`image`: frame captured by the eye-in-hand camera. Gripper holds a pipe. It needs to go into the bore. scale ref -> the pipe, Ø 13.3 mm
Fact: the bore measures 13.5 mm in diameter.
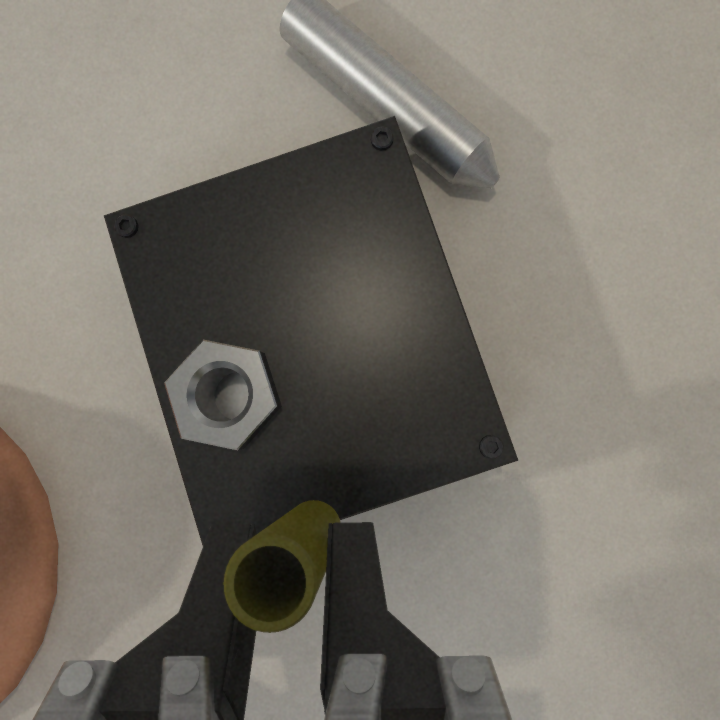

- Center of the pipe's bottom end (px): [313, 528]
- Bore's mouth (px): [219, 394]
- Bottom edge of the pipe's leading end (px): [313, 557]
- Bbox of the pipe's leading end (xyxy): [285, 500, 341, 557]
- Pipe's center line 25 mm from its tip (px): [299, 546]
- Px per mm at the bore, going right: 4.0
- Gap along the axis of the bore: 2 mm
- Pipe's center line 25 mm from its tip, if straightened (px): [298, 555]
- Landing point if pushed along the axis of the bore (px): [314, 527]

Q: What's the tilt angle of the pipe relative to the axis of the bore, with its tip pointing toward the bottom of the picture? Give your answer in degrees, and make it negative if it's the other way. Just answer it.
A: 4.0

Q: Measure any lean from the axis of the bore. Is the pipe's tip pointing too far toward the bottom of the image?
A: Yes

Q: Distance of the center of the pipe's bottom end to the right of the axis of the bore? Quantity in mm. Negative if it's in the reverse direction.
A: 24

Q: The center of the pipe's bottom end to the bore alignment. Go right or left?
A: Left

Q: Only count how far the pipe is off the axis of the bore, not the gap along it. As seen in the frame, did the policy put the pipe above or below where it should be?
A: Below

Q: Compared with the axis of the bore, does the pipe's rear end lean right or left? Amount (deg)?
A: 0.7 degrees right

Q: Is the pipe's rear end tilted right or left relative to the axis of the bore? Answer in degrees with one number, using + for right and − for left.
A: 0.7
